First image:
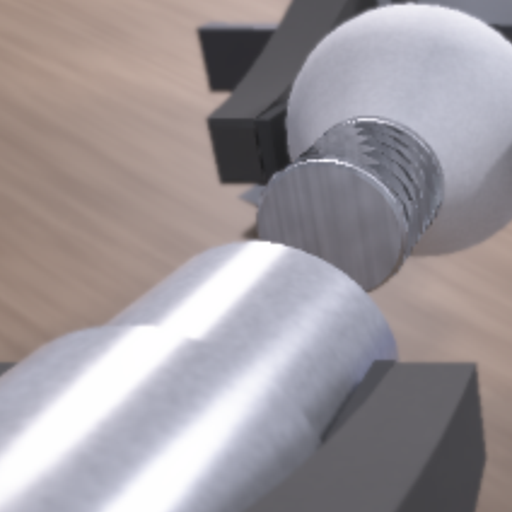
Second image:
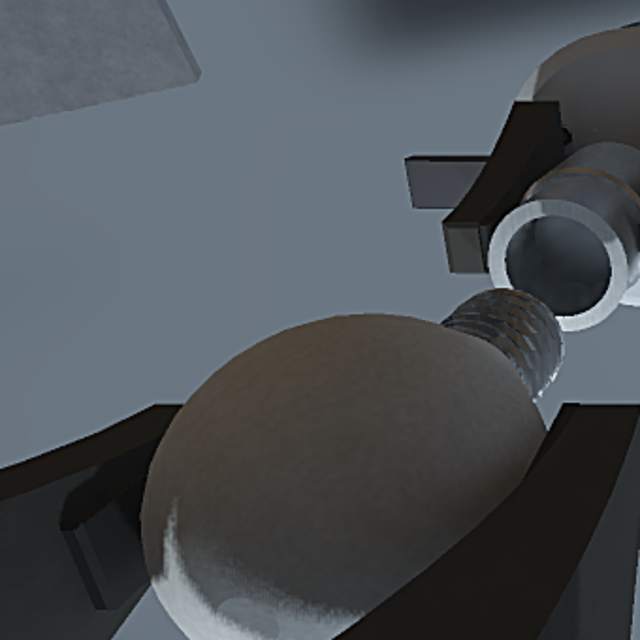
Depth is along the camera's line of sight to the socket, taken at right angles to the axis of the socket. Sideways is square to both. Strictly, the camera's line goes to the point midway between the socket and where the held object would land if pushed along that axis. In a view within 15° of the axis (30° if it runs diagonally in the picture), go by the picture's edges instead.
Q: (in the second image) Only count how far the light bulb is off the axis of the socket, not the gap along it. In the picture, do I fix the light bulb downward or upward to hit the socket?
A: Fix it upward in the picture.

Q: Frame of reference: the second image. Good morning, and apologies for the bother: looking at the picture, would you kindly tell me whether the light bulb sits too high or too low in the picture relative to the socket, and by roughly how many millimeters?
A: Too low, by 4.5 mm

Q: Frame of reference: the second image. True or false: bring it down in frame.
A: False

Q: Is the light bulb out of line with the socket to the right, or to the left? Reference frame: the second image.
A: left

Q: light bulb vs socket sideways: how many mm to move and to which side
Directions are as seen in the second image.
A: 2.1 mm, right

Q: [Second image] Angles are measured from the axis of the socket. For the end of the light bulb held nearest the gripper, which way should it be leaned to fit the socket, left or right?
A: right

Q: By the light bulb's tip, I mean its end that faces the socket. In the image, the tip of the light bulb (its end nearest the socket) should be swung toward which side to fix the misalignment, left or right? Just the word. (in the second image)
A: left

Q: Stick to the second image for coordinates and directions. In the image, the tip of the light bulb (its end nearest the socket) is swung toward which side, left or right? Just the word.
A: right
